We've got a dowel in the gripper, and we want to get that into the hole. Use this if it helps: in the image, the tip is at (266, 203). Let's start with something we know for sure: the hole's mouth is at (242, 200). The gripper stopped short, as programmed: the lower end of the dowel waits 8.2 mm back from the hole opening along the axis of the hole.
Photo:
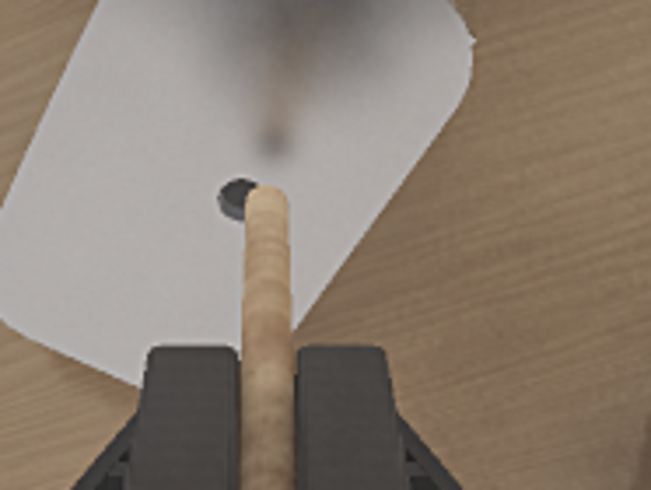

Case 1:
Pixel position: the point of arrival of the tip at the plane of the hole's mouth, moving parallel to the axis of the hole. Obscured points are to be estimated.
(270, 173)

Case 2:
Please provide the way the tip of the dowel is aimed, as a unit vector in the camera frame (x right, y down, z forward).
[0.00, -0.64, 0.77]

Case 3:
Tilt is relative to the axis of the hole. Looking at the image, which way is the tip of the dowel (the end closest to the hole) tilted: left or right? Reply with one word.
left

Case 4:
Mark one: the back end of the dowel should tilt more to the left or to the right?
left

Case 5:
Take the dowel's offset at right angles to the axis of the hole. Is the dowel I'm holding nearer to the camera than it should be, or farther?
It's nearer than it should be.

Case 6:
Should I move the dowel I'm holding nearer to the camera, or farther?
I should move it farther.

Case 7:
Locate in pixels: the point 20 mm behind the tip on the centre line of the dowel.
(266, 292)

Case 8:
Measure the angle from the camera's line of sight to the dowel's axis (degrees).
29
